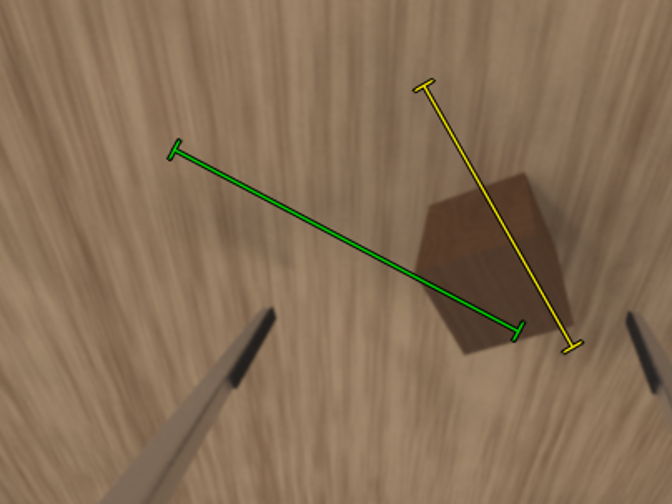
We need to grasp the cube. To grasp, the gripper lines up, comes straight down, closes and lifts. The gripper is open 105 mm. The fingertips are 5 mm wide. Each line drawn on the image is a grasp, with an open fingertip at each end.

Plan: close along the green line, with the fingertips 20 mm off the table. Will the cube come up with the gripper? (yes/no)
no
